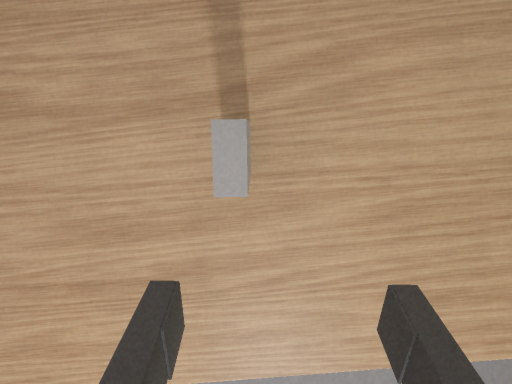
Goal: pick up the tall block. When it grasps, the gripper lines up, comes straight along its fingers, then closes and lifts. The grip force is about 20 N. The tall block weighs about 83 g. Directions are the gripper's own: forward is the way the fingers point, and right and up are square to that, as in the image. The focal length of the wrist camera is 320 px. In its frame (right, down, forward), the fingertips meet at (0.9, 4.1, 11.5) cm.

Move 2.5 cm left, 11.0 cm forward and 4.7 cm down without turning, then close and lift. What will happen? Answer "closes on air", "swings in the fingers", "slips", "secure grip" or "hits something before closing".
closes on air

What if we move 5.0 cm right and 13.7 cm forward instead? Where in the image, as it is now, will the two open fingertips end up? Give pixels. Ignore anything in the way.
(289, 165) and (385, 167)

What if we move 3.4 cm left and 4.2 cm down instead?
(110, 377) and (281, 380)
